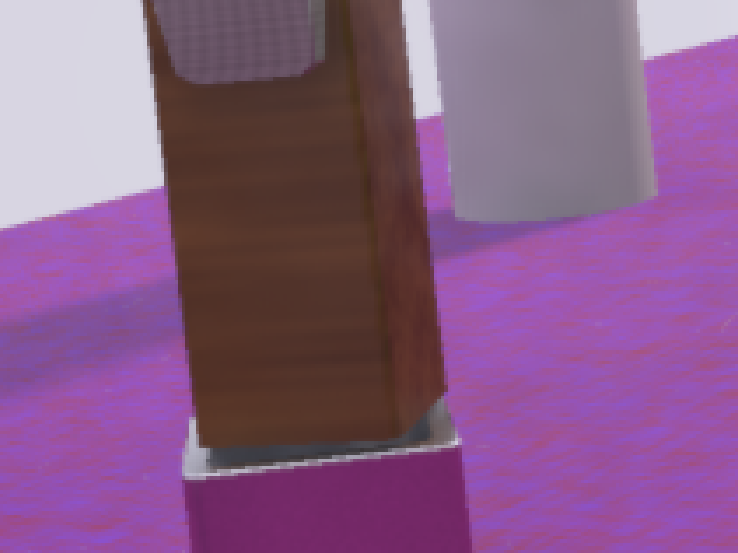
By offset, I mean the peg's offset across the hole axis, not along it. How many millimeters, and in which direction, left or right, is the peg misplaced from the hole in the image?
1.2 mm, right
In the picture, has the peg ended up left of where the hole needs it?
No
